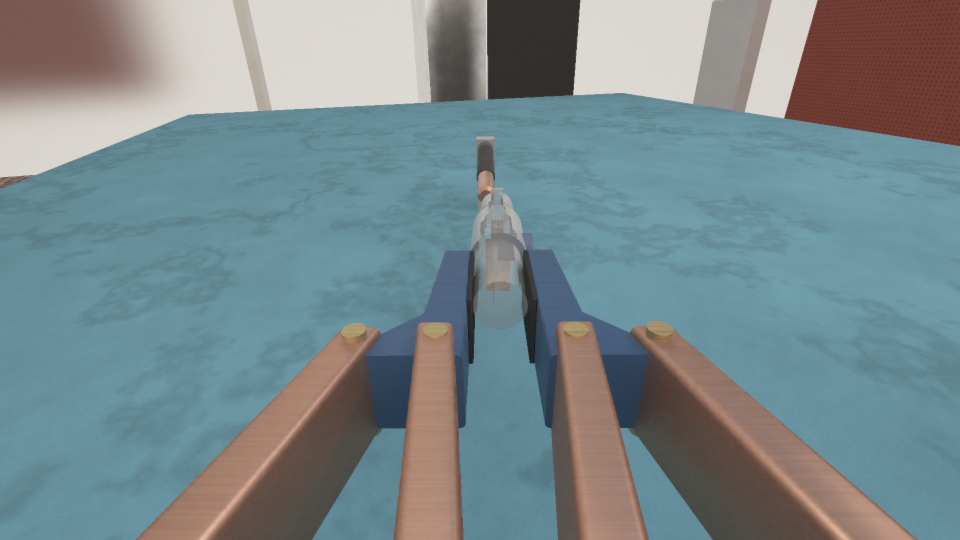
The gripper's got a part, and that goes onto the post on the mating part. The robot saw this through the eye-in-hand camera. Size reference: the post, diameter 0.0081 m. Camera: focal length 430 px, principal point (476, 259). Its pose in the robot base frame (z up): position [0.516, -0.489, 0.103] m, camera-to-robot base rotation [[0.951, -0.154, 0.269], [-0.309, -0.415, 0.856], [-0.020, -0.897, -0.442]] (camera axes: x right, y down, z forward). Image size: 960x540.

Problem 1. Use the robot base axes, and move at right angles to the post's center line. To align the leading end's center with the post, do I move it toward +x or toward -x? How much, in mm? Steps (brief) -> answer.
Move to the right ≈ -4.4 mm, along [0.95, -0.32, 0.04]
Move away from the viewer ≈ 0.0 mm, along [0.04, -0.01, -1.00]
x: -4.4 × 0.95 + 0.0 × 0.04 = -4.2 mm
Final answer: -x, 4.2 mm
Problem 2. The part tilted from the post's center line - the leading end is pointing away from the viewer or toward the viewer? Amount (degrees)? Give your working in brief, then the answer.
Leading end at (496, 207)
50 mm back along its center line: (498, 254)
If it were straight, that would be at (500, 260)
The difference has a component of 6.2 px toward the viewer
At about 2.89 px/mm, that's 6.2 / 2.89 = 2.1 mm
Its back end leans asin(2.1 / 50) = 2° that way, so its leading end points away from the viewer
Final answer: away, 2 deg
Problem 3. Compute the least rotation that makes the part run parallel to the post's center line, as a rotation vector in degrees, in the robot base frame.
[2, -1, 1]
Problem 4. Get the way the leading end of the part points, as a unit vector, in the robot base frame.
[0.34, 0.94, -0.04]
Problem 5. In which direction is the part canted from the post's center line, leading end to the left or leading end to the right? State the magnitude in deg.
right, 1 deg
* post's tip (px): (486, 195)
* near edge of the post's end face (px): (485, 190)
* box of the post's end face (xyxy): [480, 190, 491, 200]
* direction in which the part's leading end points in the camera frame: [0.03, -0.40, 0.91]
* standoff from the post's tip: 16.4 mm
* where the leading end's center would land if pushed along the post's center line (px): (495, 195)
